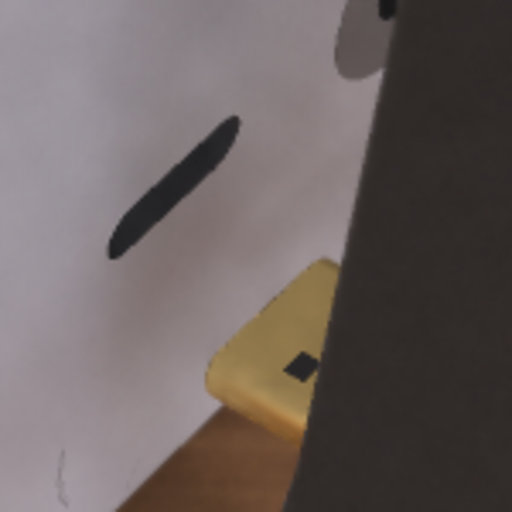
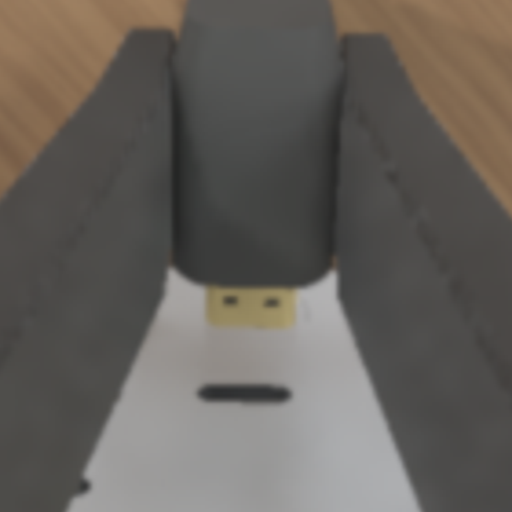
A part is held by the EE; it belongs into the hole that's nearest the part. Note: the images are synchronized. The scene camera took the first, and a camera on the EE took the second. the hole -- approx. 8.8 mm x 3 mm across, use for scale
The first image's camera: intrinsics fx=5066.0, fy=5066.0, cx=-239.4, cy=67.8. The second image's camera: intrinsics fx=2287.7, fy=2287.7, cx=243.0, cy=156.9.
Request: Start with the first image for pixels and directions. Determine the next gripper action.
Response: Swing the part's tail end 3.3° toward the bottom of the picture and 6.6° to the far side, pivoting on its leading end. Shift the part 2.6 mm toward the top of the picture and 2.8 mm to the near side. Then push it straight in.
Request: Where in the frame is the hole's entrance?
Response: (174, 187)
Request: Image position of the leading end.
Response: (264, 323)
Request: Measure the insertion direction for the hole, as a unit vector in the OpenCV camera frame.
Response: [-0.76, -0.51, 0.41]
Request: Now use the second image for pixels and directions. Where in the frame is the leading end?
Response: (250, 320)
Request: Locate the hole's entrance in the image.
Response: (244, 393)
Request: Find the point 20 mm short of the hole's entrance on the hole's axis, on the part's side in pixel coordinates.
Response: (244, 203)
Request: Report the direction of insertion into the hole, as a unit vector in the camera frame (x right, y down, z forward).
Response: [0.00, 0.88, 0.48]
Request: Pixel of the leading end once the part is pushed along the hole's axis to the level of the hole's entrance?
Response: (250, 370)
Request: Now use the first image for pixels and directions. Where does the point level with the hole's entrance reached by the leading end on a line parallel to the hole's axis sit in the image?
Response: (158, 252)
